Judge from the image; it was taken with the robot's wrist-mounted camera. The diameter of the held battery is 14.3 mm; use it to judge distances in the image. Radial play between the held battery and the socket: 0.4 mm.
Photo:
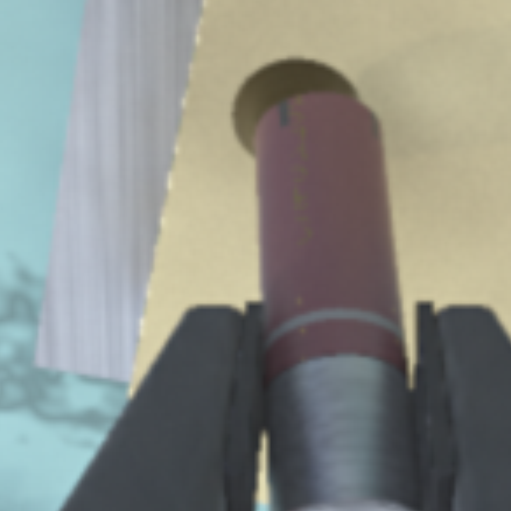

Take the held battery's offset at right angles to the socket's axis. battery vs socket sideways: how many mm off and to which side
2.4 mm, right
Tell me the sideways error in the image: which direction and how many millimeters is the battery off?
Right, 2.4 mm
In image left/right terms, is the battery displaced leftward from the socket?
No
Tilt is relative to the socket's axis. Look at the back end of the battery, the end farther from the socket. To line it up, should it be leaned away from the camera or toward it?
Toward it
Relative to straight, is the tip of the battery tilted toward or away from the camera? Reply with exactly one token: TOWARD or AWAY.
TOWARD
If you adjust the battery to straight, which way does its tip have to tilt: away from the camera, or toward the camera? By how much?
Away from the camera, 16 degrees
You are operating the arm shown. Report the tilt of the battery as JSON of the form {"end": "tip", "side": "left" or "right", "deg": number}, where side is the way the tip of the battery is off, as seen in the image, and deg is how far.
{"end": "tip", "side": "left", "deg": 4}
